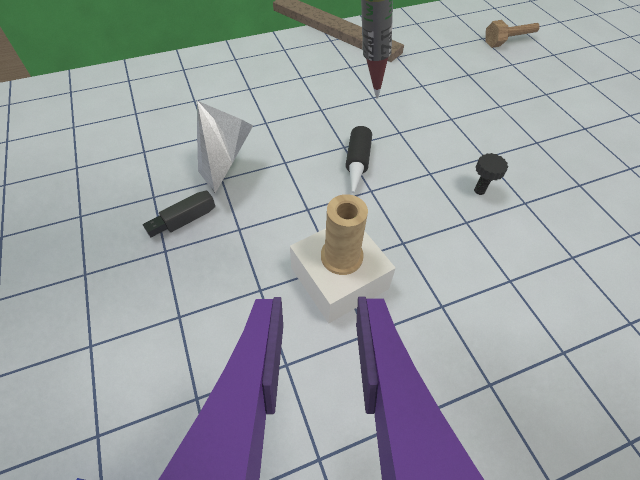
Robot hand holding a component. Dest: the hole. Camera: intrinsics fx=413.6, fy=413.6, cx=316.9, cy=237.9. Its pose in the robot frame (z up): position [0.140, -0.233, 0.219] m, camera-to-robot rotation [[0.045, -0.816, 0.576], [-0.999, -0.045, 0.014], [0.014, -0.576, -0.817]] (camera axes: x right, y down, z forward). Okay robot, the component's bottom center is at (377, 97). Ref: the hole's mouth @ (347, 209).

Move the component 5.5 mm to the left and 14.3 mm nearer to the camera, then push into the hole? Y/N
No. That move goes the wrong way. Tilt the component's top 7 degrees to the right and 3 degrees further from the camera, pivoting on its bottom. Move the component 5.5 mm to the left and 14.3 mm further from the camera. Then push it straight in.
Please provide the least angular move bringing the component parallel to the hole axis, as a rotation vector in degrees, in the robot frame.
[8, 2, 0]
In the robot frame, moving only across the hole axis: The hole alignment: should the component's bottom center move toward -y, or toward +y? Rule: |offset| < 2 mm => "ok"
+y
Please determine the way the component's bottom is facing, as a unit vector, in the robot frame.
[0.04, -0.13, -0.99]
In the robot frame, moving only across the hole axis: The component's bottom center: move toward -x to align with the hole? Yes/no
no
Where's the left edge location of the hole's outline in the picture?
(336, 208)
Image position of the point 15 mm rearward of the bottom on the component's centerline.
(377, 53)
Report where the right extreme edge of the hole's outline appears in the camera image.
(357, 211)
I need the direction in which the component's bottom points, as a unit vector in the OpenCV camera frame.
[0.12, 0.55, 0.83]
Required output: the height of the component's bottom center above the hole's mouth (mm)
73.7
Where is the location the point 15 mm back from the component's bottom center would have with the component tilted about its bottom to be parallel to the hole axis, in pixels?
(384, 52)
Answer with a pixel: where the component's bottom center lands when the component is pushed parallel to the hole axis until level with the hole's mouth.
(355, 235)
